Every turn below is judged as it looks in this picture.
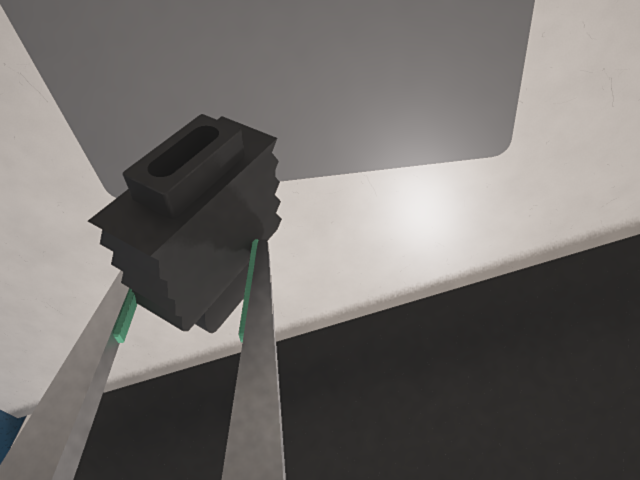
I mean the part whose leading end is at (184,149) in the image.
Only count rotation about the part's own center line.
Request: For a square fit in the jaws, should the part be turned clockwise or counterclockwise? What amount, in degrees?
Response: Counterclockwise, 30 deg

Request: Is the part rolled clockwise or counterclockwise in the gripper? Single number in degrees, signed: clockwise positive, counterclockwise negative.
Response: 30
